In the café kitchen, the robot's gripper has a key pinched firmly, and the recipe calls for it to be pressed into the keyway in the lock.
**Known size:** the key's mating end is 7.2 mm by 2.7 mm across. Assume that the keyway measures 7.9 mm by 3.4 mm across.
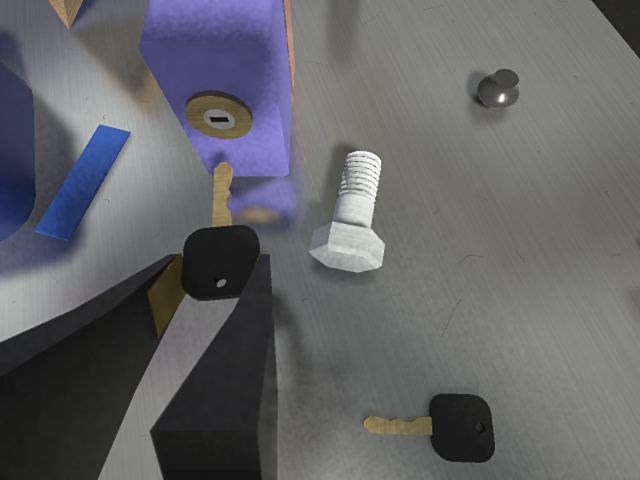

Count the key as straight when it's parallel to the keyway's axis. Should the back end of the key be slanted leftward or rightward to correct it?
It should be slanted leftward.
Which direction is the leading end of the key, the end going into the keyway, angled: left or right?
left
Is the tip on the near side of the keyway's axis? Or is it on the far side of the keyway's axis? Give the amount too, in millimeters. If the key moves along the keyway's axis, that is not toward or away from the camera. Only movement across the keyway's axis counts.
near side, 1 mm
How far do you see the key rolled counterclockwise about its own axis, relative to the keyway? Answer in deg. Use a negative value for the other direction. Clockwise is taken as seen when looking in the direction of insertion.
0
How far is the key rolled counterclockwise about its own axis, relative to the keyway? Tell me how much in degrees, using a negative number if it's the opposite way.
0
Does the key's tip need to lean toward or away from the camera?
It needs to lean toward the camera.
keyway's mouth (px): (219, 119)
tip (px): (224, 164)
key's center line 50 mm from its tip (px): (221, 278)
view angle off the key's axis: 52°
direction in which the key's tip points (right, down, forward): [-0.10, -0.89, 0.44]
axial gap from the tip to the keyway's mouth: 23 mm
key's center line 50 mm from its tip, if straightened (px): (211, 282)
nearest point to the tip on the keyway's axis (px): (213, 164)
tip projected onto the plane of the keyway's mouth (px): (229, 119)
